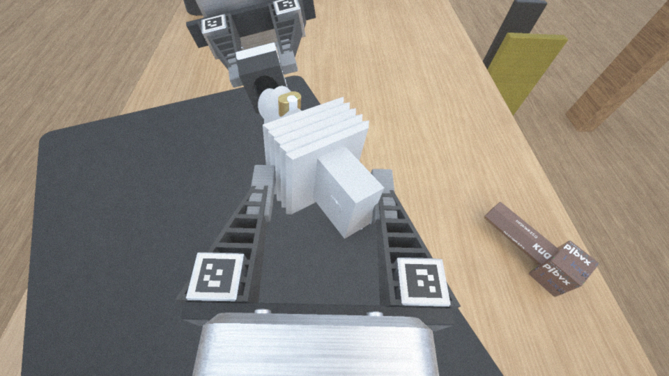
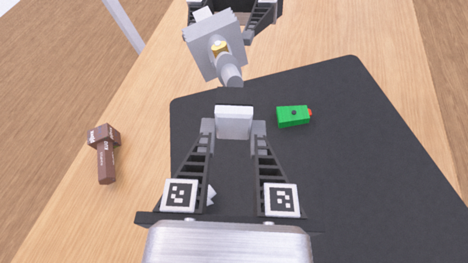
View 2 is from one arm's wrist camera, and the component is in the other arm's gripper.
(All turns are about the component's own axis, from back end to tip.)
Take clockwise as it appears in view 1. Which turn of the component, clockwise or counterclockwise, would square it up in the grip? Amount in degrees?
5° counterclockwise
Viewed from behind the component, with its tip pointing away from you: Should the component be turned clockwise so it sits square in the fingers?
No
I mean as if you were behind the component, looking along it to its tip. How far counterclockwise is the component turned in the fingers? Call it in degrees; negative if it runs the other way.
-5
